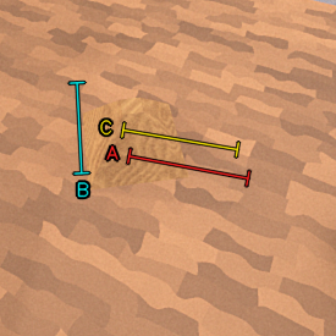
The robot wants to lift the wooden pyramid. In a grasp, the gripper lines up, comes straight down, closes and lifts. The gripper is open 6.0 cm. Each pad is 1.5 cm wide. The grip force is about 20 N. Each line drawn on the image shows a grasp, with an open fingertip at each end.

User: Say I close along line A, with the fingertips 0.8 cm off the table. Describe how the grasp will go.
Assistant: A finger hits the wooden pyramid on the way in.
